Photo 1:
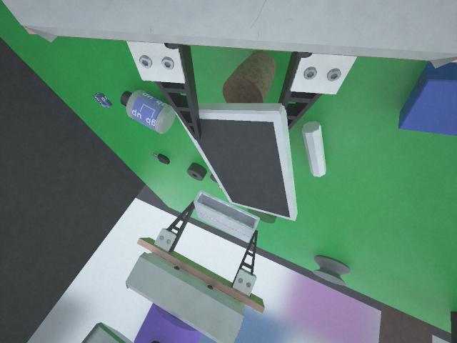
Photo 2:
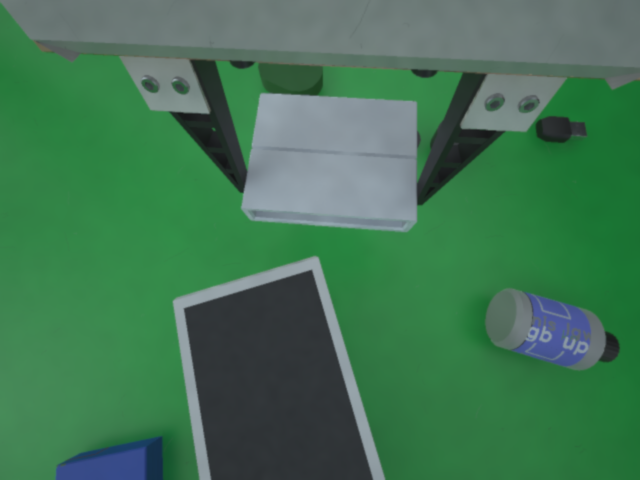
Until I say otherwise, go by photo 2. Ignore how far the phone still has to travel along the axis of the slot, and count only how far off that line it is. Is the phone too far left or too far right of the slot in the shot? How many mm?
Left, 29.2 mm
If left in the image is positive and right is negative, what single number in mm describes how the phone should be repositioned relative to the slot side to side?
-29.2 mm
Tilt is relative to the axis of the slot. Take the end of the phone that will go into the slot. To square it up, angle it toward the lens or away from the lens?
Toward the lens
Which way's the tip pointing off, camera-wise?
Away from the camera.
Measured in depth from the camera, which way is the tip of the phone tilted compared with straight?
Away from the camera
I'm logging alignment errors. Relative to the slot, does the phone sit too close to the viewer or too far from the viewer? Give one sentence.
It sits too far from the viewer.
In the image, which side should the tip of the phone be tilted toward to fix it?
Right
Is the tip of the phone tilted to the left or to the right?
The tip is tilted to the left.
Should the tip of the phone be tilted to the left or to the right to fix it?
The tip should be tilted to the right.
